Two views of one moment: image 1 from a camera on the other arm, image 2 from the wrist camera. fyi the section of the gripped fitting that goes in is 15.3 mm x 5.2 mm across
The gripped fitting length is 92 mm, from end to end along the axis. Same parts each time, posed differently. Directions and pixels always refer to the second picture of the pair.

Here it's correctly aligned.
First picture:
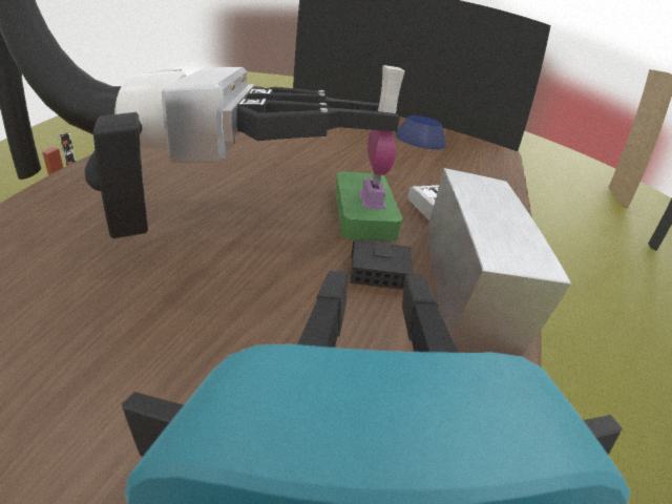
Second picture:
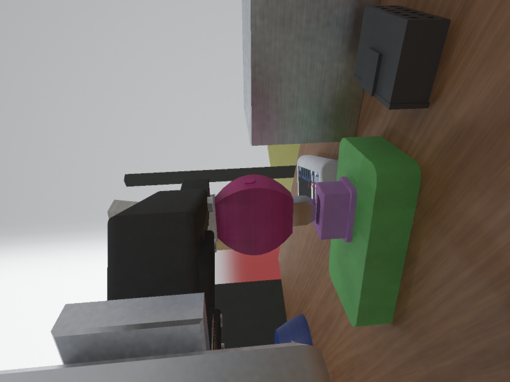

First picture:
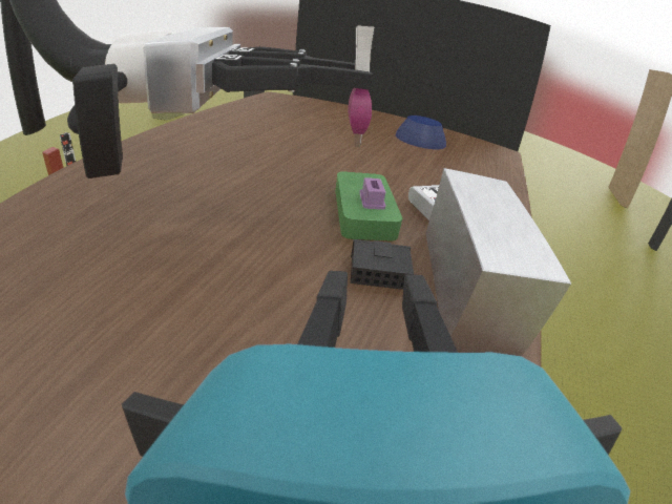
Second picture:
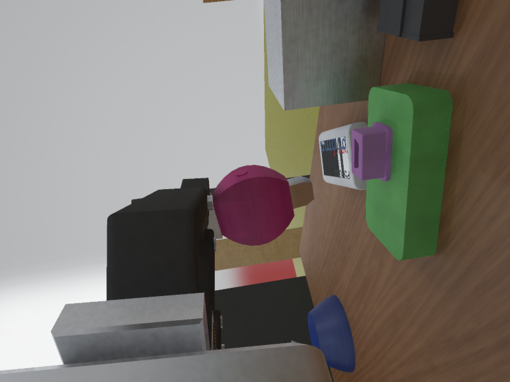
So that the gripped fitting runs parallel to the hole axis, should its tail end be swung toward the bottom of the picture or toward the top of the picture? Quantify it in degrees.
7° up
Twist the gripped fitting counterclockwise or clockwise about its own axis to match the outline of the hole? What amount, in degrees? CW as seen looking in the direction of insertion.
3° counterclockwise
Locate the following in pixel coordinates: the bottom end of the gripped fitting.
(311, 189)
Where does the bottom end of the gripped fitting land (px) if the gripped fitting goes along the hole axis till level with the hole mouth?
(370, 181)
